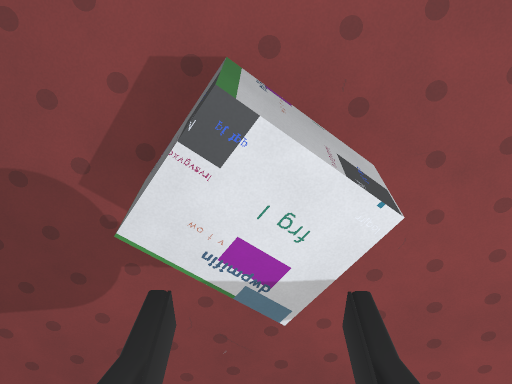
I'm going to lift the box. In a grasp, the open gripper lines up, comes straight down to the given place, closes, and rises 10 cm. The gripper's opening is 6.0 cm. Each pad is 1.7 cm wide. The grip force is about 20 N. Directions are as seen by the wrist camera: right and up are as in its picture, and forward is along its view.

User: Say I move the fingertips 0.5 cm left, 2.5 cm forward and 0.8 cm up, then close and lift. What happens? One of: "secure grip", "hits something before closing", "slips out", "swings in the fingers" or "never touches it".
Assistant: slips out

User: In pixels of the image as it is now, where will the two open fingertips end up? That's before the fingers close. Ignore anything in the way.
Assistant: (176, 269) and (319, 270)

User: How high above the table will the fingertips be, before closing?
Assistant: 1.8 cm

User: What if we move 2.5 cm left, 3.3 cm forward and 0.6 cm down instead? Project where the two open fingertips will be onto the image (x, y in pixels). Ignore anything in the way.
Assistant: (132, 299) and (269, 300)

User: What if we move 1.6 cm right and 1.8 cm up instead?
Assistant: (220, 256) and (391, 257)
